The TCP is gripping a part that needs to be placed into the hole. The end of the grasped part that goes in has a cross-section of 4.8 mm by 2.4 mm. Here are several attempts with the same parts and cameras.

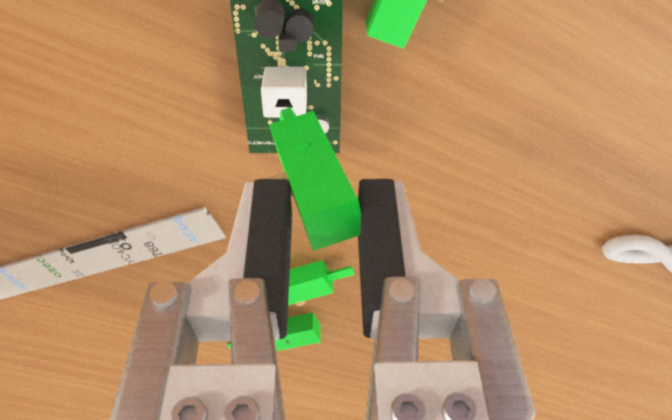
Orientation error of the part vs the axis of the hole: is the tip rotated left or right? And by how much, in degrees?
15° left
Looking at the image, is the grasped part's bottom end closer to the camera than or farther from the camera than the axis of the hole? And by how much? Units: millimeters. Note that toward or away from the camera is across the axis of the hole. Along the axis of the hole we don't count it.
1.6 mm closer
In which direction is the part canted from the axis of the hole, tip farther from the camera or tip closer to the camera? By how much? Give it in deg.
4° farther
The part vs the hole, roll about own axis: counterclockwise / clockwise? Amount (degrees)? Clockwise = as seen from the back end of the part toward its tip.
10° counterclockwise
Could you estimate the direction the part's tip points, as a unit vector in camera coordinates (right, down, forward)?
[-0.29, -0.63, 0.72]

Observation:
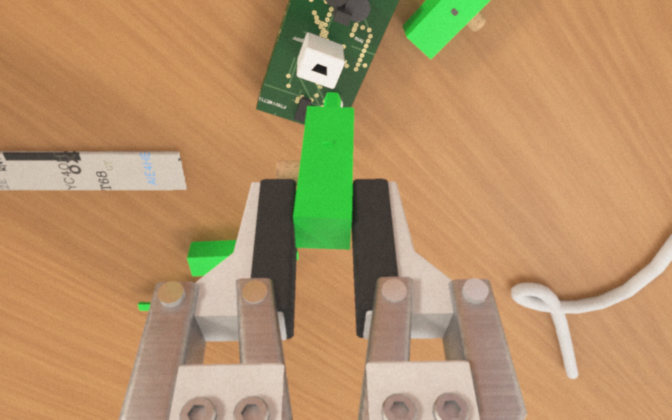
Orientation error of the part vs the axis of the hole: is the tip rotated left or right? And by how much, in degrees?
4° right
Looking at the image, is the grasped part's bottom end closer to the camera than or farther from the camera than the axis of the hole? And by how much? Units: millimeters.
1.4 mm closer
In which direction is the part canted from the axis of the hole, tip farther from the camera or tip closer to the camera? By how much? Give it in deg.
9° closer
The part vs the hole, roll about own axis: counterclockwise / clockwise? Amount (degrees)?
21° counterclockwise
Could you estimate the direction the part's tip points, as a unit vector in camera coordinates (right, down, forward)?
[0.03, -0.75, 0.67]

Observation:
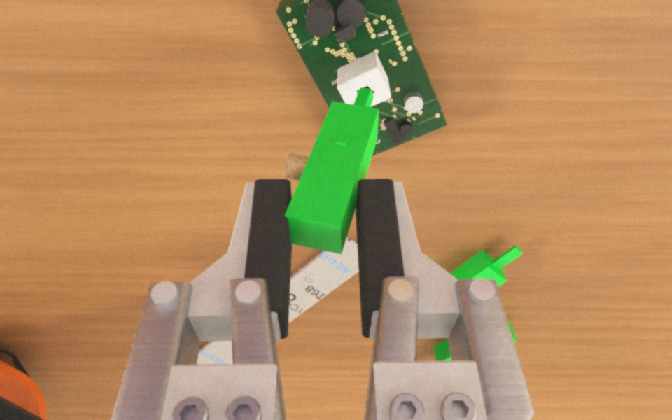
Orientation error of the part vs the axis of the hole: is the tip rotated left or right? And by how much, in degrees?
16° right
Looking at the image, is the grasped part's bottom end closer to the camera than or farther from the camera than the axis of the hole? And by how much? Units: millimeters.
2.7 mm closer
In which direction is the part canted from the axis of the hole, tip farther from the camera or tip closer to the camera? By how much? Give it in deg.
14° closer
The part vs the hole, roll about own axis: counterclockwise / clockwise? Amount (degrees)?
27° clockwise
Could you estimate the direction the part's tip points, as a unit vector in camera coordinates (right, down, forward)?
[0.25, -0.76, 0.59]
